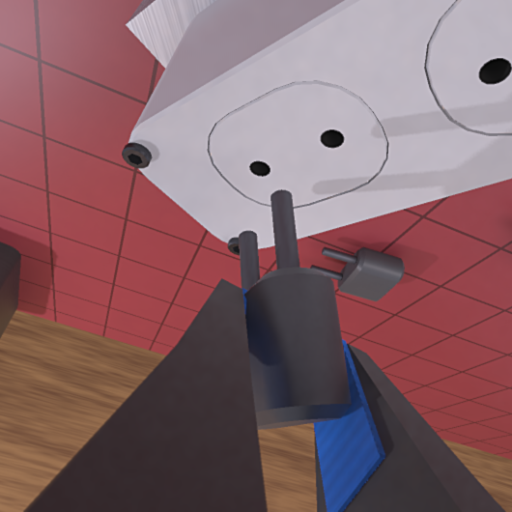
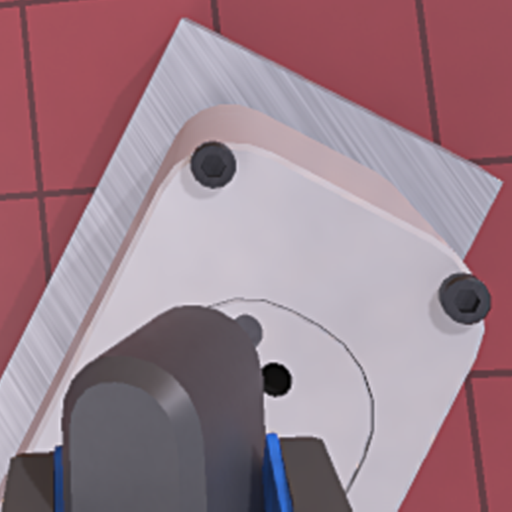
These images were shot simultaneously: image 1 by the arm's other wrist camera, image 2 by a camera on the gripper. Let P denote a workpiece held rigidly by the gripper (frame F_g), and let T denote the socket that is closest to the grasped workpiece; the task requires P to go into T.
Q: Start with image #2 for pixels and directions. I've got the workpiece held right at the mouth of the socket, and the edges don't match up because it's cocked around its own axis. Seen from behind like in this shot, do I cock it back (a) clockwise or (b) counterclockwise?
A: a

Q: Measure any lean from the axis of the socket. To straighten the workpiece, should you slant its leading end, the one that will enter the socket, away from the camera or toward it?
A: toward

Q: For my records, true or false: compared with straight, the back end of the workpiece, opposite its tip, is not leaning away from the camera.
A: True

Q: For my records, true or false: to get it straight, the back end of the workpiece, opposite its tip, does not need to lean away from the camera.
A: False

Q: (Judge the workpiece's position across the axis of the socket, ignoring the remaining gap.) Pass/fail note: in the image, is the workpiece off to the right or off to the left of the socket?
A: Off to the right

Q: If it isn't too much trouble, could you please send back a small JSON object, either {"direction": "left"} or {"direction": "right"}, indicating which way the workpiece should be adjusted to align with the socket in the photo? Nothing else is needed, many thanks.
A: {"direction": "left"}

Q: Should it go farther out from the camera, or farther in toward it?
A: Farther out from the camera, 9.6 mm.

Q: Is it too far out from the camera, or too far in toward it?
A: Too far in toward the camera, 9.6 mm.

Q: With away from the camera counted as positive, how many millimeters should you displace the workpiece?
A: 9.6 mm

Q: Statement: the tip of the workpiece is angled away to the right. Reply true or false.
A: true

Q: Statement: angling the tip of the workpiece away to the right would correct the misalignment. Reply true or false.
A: false

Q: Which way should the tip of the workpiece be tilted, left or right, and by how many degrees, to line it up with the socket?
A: Left, 17 degrees
